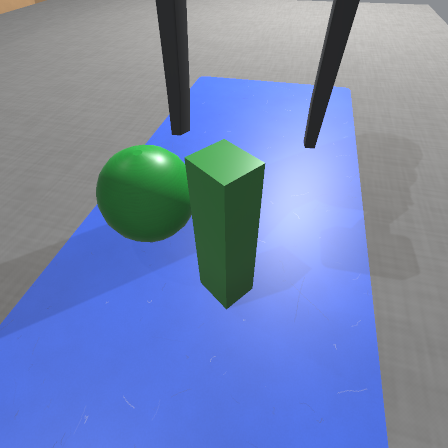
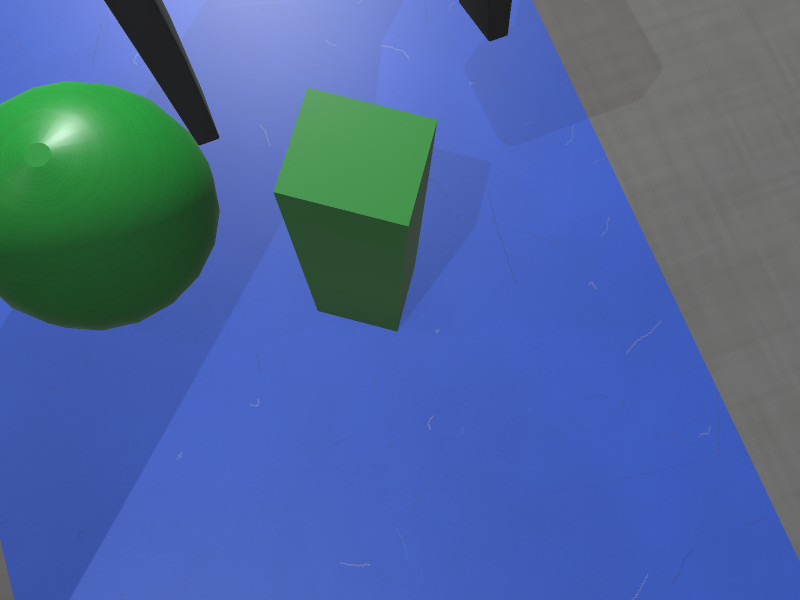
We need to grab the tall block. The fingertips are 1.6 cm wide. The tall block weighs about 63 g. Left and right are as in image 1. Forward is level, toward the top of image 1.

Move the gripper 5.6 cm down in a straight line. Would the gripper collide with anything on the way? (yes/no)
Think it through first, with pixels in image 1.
Path of the gripper's tip: (242, 138) to (240, 219)
Height above the table: 10.4 cm to 4.8 cm
Nothing is in the way.
Answer: no
